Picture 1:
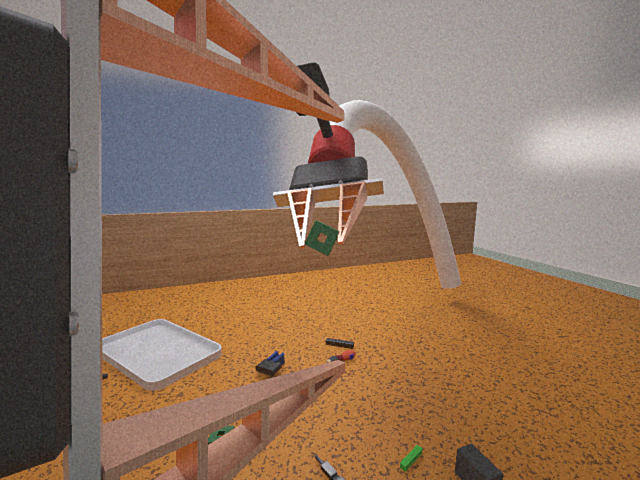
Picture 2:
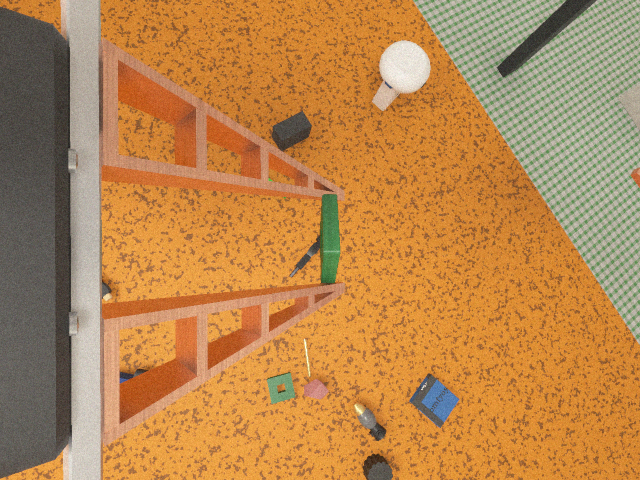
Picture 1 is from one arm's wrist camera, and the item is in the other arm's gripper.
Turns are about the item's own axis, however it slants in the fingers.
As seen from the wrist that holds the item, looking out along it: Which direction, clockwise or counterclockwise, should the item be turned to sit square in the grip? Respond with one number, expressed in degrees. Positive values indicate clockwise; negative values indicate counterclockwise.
+32

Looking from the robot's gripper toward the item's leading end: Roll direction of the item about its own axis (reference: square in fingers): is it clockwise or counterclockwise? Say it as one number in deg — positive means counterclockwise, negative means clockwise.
+32

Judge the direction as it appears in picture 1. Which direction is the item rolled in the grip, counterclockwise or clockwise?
Clockwise

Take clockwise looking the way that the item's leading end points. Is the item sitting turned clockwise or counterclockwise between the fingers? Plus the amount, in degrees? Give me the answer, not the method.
Counterclockwise, 32°
